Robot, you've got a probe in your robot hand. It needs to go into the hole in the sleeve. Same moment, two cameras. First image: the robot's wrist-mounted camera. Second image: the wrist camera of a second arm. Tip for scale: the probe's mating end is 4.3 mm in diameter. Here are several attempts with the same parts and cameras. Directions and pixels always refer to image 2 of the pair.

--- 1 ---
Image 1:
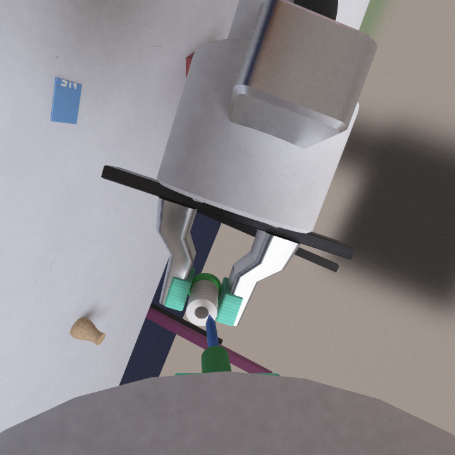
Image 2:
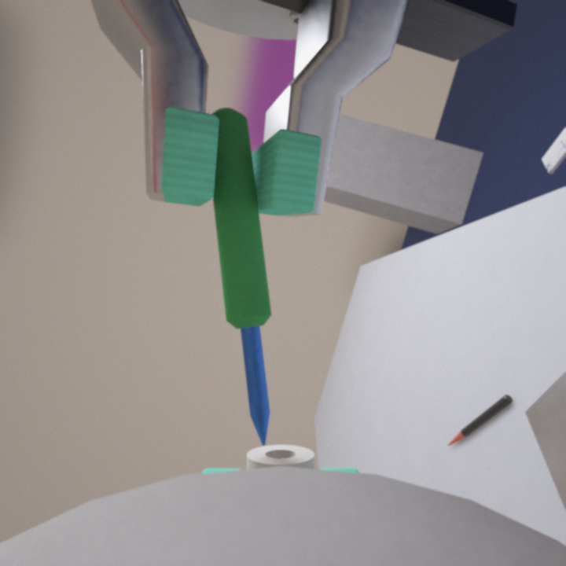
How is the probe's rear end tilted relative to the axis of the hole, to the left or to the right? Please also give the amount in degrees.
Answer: Left, 7°

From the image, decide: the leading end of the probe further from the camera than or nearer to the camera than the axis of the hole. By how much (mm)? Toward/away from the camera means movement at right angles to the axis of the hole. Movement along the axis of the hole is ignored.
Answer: Nearer, 1.2 mm

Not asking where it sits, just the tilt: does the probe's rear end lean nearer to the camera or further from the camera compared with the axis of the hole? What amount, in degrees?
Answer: Nearer, 3°

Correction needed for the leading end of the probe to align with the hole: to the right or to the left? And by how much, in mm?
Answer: Right, 3.5 mm

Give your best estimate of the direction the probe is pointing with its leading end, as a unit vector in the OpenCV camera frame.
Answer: [0.13, 0.98, -0.13]

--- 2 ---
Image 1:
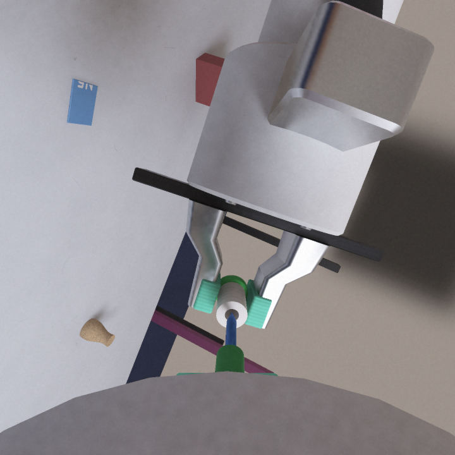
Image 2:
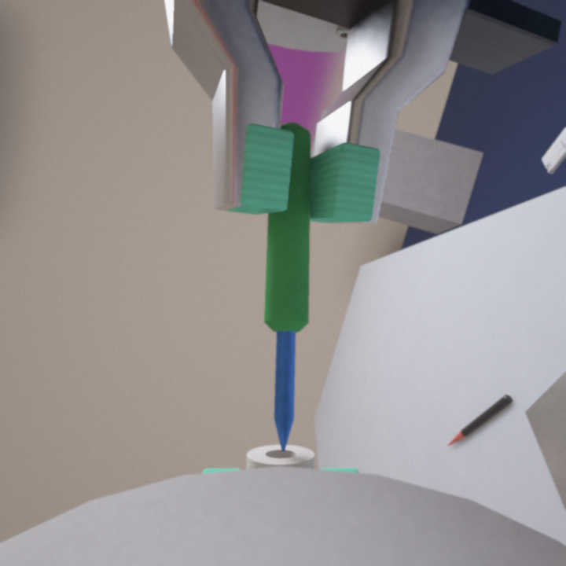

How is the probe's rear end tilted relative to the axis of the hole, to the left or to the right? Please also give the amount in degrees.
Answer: Right, 2°

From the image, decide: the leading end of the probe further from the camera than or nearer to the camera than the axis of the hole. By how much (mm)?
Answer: Nearer, 1.6 mm

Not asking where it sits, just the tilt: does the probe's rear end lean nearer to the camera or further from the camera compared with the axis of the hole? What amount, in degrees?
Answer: Further, 1°

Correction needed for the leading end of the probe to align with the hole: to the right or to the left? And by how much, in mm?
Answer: Left, 0.6 mm

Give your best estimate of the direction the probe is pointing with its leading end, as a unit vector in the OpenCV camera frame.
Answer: [-0.03, 0.98, -0.20]

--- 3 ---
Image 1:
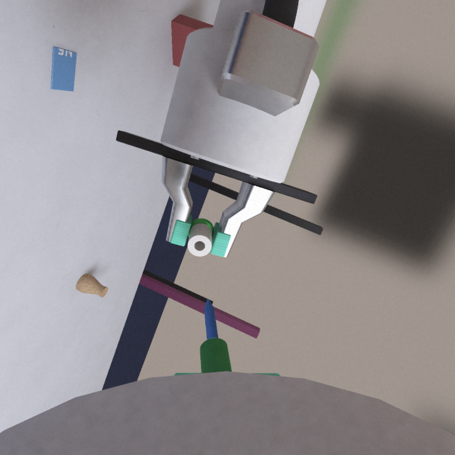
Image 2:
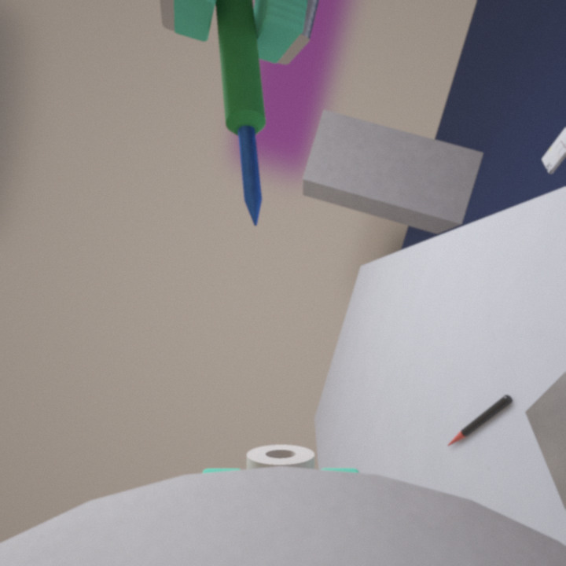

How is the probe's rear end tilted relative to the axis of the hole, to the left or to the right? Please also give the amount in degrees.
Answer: Left, 6°

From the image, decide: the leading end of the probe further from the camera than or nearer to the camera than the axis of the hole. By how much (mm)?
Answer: Nearer, 1.1 mm

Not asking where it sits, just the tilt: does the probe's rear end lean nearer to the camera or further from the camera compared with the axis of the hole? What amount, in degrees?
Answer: Further, 1°

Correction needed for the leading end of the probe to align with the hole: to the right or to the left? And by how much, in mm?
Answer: Right, 5.7 mm

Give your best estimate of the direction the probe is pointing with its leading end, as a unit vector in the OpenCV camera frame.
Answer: [0.11, 0.98, -0.19]

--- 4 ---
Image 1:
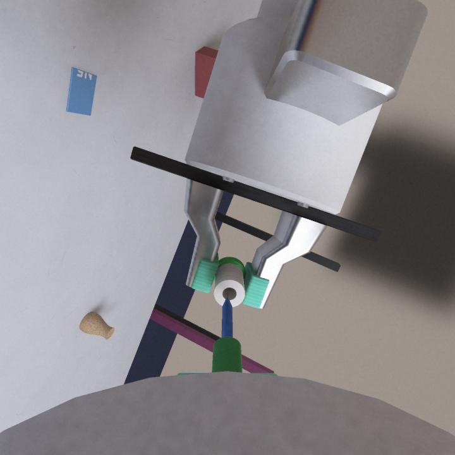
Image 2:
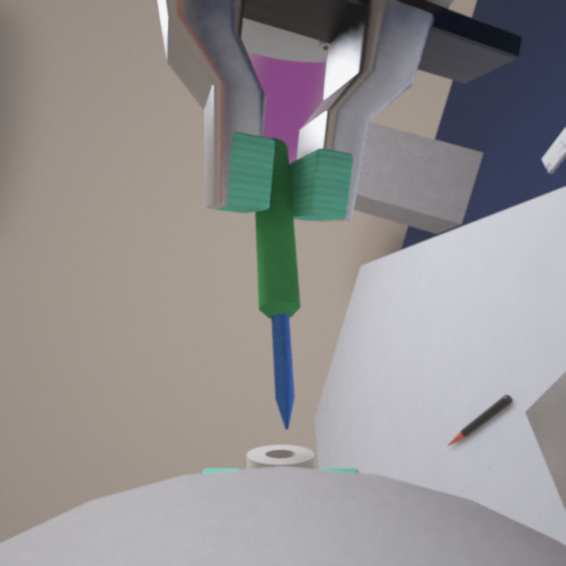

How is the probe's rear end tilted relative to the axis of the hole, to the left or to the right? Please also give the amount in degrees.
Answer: Left, 3°

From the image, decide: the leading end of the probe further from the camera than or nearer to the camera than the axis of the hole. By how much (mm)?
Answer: Nearer, 1.0 mm

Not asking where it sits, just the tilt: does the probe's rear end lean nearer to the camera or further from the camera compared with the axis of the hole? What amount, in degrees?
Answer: Further, 9°

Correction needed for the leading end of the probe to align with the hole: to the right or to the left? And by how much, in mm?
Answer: Left, 1.3 mm

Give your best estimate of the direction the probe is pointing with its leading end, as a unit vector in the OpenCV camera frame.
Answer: [0.06, 0.94, -0.34]

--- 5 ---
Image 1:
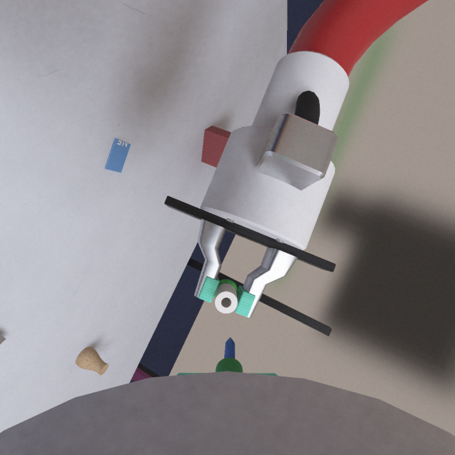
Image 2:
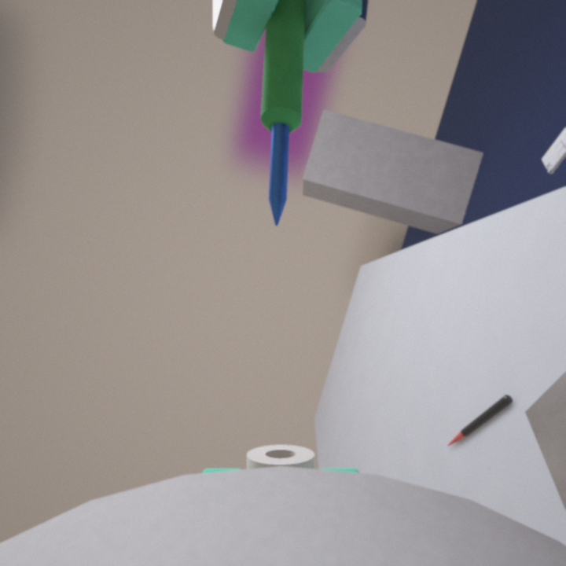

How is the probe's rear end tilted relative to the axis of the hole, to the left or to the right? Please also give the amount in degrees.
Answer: Right, 2°

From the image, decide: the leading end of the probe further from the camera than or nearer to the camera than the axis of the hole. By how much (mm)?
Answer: Nearer, 2.0 mm

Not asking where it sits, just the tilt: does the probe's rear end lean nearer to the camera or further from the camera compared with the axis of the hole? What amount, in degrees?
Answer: Nearer, 1°

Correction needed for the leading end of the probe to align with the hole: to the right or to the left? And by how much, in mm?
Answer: Right, 0.8 mm

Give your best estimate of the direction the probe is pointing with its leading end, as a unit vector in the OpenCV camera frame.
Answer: [-0.04, 0.98, -0.17]

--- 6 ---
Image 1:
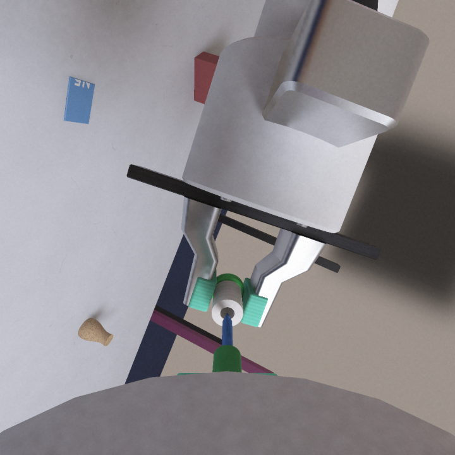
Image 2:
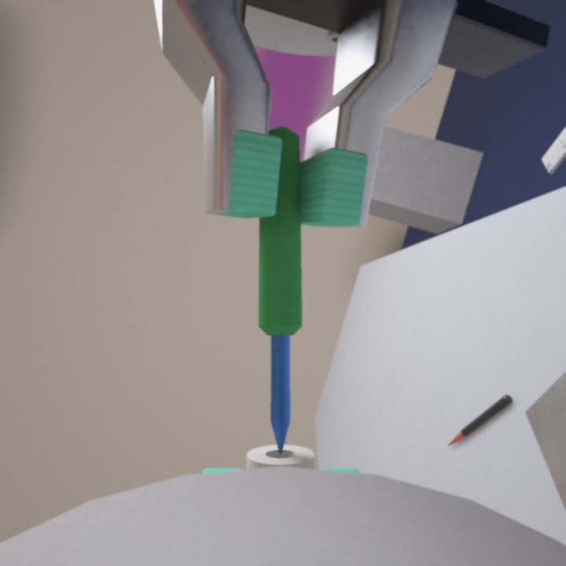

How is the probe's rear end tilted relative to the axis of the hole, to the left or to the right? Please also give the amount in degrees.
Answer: 0°

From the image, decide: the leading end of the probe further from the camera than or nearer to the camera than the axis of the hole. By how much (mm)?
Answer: 0.0 mm

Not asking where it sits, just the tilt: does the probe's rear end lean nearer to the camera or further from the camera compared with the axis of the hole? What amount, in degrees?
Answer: 0°

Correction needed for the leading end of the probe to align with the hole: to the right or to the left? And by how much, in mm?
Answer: 0.0 mm

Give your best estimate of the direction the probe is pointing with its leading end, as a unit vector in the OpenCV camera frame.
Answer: [0.00, 0.98, -0.18]
